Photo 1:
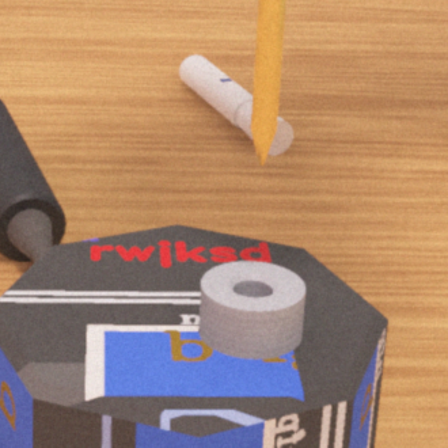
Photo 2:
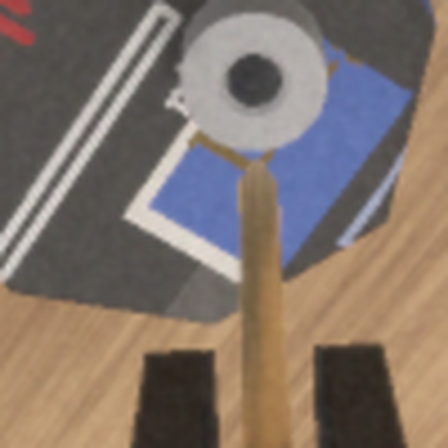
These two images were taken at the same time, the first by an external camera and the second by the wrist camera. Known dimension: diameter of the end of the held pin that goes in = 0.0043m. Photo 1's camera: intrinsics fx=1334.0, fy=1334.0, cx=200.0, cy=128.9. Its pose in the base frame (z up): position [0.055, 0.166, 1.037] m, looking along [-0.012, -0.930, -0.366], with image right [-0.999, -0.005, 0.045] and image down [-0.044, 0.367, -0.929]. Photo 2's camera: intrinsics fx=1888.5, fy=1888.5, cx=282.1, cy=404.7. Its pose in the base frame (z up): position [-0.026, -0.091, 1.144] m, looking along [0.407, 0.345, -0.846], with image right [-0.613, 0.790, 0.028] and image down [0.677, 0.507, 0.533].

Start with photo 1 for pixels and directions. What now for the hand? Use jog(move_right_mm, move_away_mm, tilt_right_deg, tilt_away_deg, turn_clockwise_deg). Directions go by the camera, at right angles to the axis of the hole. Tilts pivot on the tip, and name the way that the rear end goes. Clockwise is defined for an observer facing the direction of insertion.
jog(0.0, 0.0, 0, 0, 0)
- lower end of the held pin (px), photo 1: (261, 165)
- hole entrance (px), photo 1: (253, 285)
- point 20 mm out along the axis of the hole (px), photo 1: (260, 176)
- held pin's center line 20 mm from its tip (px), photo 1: (269, 48)
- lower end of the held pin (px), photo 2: (256, 161)
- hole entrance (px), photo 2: (253, 83)
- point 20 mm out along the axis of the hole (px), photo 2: (256, 153)
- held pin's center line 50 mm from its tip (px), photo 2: (266, 401)
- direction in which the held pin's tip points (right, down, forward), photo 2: [-0.03, -0.53, 0.85]
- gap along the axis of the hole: 22 mm
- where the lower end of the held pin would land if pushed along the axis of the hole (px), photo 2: (253, 83)
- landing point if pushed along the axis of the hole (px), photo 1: (253, 285)
